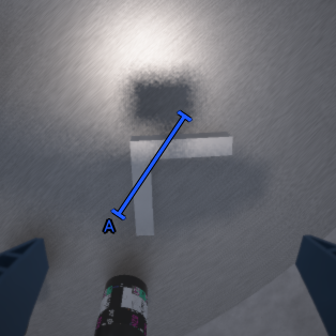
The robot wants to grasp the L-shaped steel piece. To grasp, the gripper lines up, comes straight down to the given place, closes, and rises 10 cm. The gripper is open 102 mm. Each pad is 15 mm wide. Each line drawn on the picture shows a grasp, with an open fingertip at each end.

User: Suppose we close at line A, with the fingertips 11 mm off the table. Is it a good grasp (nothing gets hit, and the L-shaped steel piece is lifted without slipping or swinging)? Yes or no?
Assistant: No
